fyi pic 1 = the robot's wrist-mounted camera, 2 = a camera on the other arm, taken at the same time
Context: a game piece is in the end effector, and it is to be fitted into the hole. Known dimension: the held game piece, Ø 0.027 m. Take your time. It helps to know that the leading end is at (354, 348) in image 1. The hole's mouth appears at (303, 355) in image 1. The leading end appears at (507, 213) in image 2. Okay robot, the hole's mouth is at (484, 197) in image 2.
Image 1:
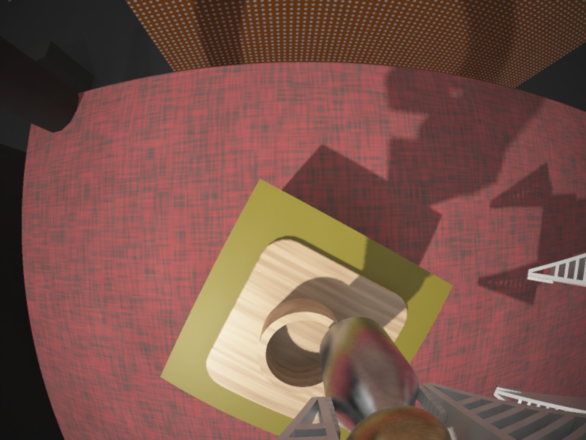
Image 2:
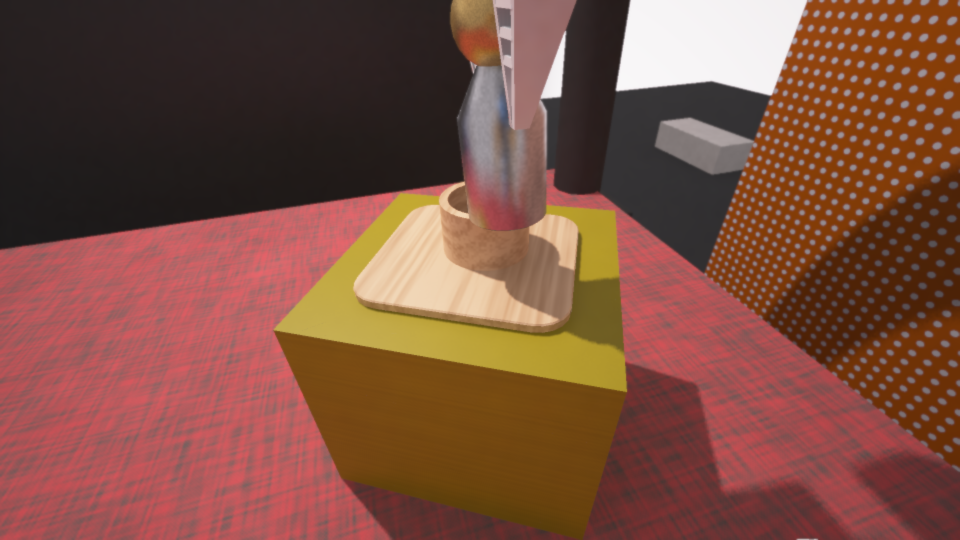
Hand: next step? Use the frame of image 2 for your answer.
Swing the game piece's back end 4° to the right, pivoting on its leading end. Shift the game piece 8.2 mm to the left and 17.7 mm further from the camera. Then push it straight in.
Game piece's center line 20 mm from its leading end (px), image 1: (365, 375)
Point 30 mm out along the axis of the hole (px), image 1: (309, 395)
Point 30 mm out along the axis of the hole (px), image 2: (483, 117)
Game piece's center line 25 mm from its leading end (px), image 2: (502, 140)
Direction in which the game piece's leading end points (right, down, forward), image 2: [0.10, 0.83, 0.55]
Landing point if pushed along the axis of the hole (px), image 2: (507, 219)
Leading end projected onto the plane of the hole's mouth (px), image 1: (353, 346)

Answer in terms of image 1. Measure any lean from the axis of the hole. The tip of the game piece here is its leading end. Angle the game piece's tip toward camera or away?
away

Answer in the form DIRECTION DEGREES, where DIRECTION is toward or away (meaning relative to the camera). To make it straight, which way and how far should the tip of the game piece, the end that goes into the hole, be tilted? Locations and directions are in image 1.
away 2
